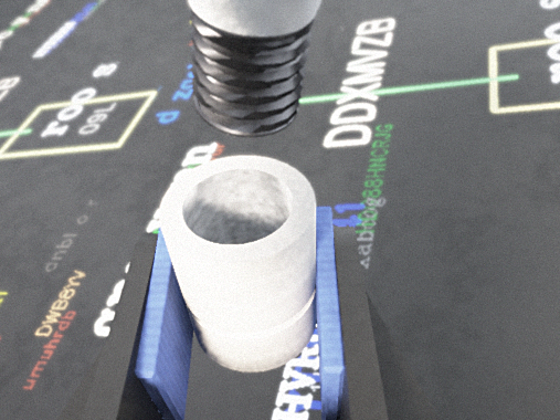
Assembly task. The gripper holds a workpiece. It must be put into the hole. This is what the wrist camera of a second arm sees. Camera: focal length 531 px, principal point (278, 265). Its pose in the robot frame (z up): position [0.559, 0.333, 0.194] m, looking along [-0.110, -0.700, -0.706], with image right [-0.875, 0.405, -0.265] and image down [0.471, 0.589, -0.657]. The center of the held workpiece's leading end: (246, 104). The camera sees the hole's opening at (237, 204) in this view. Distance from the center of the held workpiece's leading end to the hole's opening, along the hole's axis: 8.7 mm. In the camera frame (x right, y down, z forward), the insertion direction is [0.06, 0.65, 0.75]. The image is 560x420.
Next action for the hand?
Swing the workpiece's rear end 9° to the left and 7° further from the camera, pivoting on its leading end. Move the workpiece 2.6 mm to the left and 6.5 mm nearer to the camera. Then push it straight in.
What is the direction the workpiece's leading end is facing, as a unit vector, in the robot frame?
[0.27, -0.28, -0.92]
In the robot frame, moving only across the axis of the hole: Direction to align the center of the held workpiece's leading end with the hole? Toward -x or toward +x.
+x
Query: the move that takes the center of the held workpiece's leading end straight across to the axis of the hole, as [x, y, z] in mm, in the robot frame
[4.4, 5.4, 0.1]
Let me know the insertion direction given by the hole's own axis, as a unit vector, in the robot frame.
[0.17, -0.12, -0.98]
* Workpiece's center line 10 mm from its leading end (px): (251, 19)
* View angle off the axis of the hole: 48°
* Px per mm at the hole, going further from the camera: 5.8
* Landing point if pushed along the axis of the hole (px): (253, 166)
